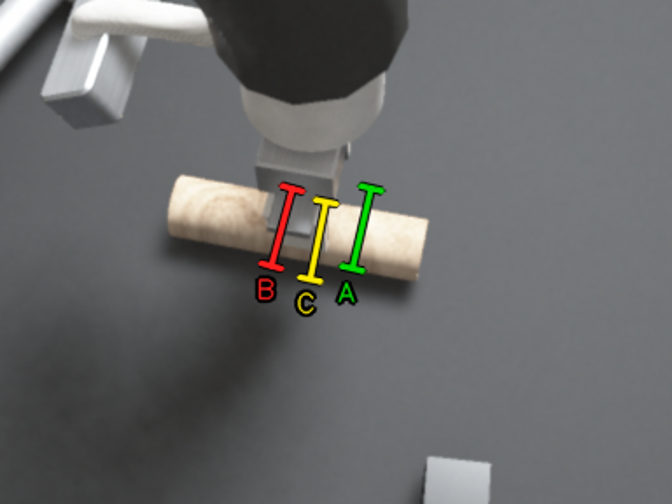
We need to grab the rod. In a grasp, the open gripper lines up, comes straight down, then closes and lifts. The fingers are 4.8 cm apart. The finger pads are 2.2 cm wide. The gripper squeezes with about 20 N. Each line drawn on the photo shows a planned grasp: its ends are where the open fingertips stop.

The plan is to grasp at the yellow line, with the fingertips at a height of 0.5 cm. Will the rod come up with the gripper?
Yes.
